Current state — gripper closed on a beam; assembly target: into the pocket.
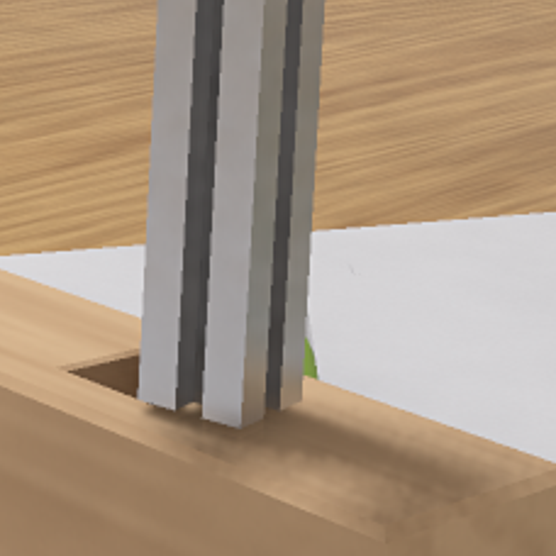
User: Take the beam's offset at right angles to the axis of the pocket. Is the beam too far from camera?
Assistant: No

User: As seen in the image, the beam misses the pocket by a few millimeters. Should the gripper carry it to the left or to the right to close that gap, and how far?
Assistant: To the left, 5.7 mm

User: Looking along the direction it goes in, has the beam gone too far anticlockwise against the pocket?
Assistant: Yes

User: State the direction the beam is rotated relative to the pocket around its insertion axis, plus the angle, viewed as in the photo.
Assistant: counterclockwise, 11°

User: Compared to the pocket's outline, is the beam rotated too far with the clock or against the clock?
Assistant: against
